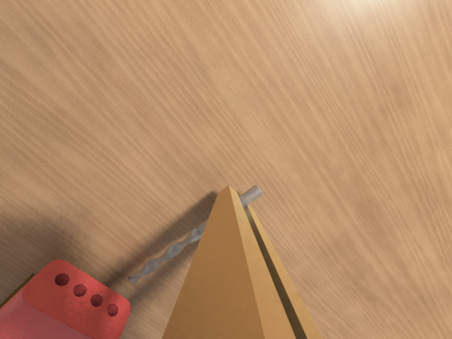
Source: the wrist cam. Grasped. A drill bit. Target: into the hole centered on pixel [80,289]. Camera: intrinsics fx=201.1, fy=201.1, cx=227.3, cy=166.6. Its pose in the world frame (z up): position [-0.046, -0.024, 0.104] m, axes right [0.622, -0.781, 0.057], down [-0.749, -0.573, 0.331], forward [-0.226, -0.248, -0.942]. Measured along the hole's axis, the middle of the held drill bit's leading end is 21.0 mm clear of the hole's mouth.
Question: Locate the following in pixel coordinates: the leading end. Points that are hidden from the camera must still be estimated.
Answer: (131, 279)
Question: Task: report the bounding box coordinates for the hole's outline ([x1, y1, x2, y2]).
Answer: [73, 283, 86, 296]
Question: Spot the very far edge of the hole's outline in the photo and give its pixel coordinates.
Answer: (85, 285)
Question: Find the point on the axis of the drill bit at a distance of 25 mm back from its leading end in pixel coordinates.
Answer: (169, 252)
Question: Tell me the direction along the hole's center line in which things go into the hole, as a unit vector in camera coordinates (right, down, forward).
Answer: [-0.75, 0.64, 0.18]
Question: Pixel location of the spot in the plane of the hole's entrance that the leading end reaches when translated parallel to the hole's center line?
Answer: (105, 301)
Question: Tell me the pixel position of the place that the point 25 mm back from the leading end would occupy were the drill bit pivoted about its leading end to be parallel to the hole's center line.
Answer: (164, 252)
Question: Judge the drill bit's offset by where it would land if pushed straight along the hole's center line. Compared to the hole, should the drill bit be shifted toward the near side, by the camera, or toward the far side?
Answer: Toward the near side, 6.1 mm.
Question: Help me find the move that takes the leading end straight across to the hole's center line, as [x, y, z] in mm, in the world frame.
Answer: [2.4, 13.8, 1.4]
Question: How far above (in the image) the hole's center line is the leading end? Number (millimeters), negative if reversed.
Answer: -12.7
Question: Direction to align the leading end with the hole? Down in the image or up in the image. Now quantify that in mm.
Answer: 12.7 mm up
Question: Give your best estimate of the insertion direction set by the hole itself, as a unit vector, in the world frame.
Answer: [-0.99, 0.17, 0.00]
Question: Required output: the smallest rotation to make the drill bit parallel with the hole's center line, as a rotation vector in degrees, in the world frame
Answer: [-1, -4, 6]
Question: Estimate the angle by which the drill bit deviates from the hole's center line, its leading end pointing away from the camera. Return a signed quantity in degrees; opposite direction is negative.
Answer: -6
